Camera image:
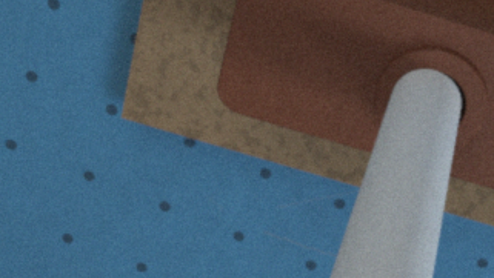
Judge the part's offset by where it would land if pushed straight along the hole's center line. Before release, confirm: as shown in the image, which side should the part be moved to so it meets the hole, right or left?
Right
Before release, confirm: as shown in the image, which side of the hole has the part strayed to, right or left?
Left
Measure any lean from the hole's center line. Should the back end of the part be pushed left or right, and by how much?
Right, 2°
